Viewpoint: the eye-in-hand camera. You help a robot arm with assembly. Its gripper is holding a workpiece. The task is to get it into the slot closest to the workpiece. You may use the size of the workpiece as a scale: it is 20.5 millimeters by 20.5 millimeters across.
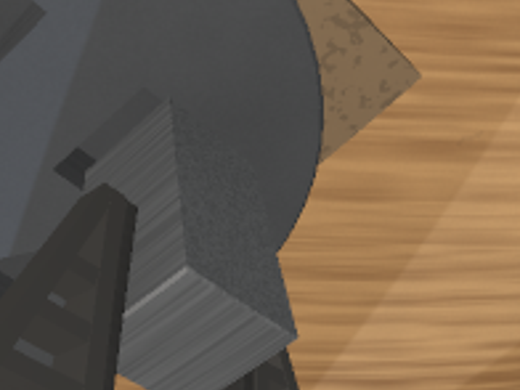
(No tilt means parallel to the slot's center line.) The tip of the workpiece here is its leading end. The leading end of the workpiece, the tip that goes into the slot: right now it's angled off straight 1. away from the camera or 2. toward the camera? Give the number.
1

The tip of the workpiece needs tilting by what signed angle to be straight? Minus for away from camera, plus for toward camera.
+2°

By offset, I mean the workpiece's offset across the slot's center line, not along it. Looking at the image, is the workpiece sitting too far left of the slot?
No

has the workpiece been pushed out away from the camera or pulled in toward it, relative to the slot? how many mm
pulled in toward the camera, 3.7 mm
